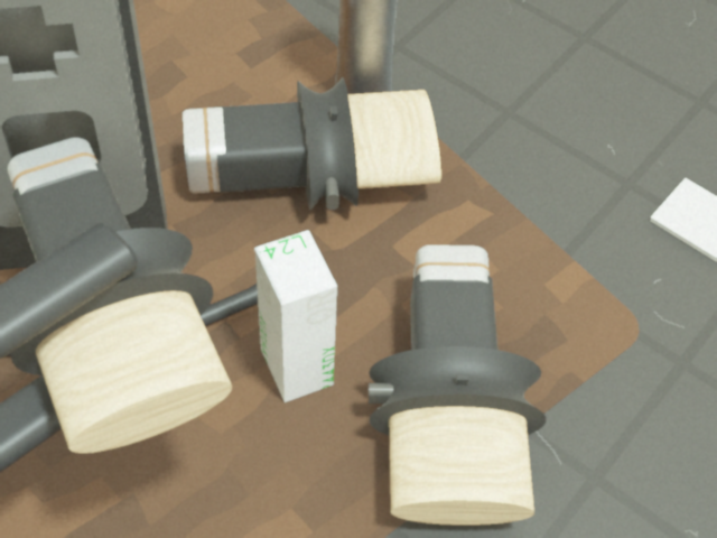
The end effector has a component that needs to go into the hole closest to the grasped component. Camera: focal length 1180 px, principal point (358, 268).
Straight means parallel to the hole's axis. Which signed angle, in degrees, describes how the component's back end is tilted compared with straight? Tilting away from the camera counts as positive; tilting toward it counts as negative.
-6°
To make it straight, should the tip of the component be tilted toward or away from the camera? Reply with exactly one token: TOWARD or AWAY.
TOWARD
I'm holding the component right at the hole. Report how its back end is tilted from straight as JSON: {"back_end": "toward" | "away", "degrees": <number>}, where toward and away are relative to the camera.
{"back_end": "toward", "degrees": 6}
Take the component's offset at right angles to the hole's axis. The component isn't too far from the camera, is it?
Yes, it is.
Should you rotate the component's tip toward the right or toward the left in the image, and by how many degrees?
Toward the right, 15°
